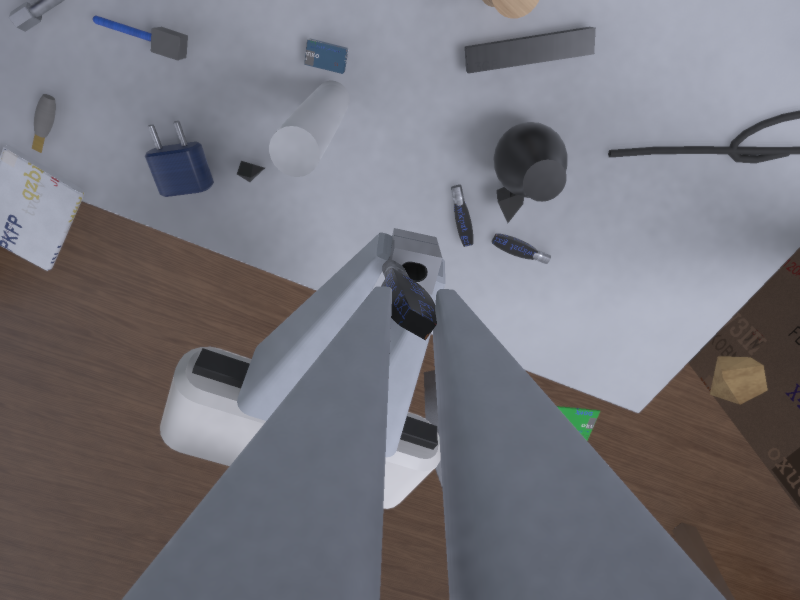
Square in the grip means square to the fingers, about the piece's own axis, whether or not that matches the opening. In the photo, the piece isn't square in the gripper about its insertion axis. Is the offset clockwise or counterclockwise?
Clockwise
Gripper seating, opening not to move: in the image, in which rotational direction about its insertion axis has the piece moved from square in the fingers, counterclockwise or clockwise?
Clockwise
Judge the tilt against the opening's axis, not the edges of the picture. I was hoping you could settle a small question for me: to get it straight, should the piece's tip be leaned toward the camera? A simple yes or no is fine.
Yes
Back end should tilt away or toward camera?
away
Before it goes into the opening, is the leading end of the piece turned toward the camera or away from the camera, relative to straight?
away
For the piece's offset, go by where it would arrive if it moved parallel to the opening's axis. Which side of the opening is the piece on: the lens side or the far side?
the lens side
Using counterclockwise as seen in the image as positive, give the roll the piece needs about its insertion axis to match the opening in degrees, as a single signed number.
20.6
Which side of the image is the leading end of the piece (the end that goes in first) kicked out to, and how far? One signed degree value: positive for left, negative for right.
6.8°
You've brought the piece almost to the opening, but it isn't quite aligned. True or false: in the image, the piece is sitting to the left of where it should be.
True
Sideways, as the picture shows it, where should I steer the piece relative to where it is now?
Further right
